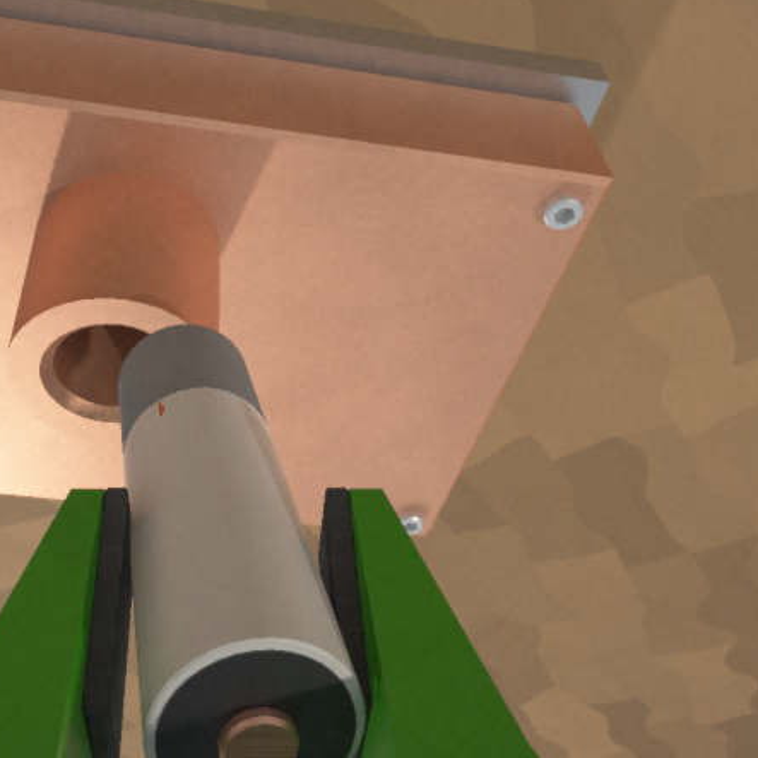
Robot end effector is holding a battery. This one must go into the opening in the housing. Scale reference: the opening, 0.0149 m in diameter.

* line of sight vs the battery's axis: 27°
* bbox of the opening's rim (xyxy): [51, 332, 173, 415]
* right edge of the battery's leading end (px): (247, 384)
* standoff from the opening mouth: 9 mm
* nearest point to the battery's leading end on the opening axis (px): (105, 434)
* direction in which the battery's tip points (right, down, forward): [-0.13, -0.31, 0.94]
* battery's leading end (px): (183, 382)

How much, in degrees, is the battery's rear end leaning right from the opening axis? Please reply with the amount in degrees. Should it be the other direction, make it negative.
5

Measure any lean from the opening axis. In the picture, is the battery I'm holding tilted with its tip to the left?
Yes
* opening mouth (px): (112, 375)

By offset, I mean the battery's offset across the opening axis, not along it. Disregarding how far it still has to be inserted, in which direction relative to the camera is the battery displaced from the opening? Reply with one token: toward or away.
toward

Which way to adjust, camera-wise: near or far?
Far.
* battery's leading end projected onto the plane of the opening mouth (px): (186, 324)
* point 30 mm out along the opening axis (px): (86, 600)

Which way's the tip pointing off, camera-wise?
Away from the camera.

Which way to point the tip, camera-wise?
Toward the camera.
